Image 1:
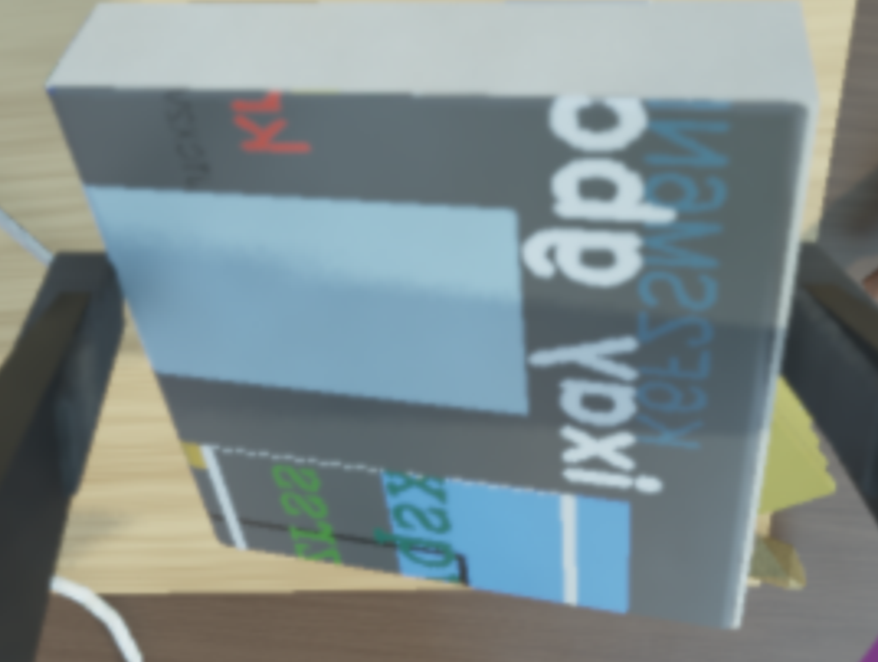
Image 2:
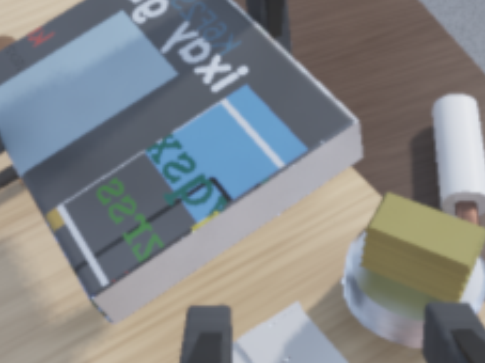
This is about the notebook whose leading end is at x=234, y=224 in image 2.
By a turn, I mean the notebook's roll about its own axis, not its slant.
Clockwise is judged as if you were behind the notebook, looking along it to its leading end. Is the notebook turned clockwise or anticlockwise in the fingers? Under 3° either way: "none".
clockwise

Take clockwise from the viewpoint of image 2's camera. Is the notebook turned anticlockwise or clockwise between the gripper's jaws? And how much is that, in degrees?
anticlockwise, 14°

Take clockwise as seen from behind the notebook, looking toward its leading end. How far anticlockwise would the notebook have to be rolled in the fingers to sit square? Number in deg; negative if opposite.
14
